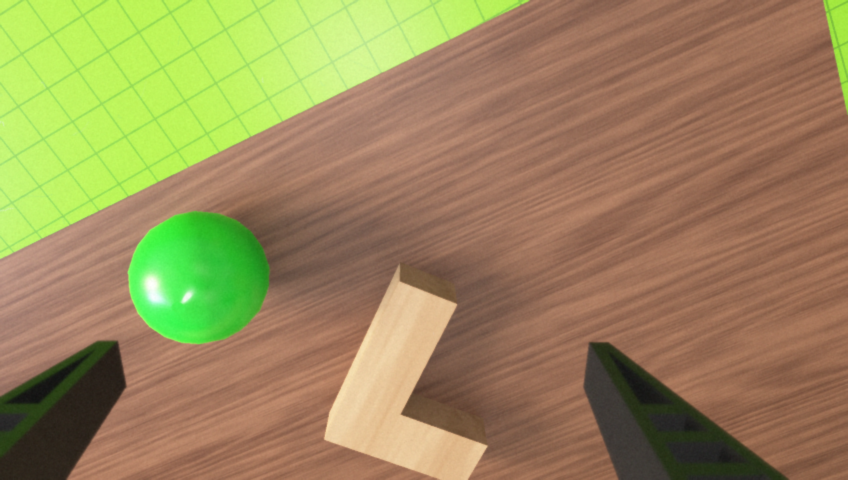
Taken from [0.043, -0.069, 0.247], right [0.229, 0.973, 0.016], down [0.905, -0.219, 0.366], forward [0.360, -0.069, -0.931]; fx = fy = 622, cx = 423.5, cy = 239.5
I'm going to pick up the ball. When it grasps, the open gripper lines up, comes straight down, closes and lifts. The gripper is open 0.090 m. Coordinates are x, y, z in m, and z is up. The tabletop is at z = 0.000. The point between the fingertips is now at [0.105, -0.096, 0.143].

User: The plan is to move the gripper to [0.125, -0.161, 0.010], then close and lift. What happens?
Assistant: It's held firmly, and lifts cleanly.

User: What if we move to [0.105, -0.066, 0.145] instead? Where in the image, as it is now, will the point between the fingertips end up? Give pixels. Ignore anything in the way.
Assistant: [509, 336]

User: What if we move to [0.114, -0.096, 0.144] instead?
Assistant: [368, 404]

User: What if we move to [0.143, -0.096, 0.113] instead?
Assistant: [405, 421]

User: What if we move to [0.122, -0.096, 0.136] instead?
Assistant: [379, 408]
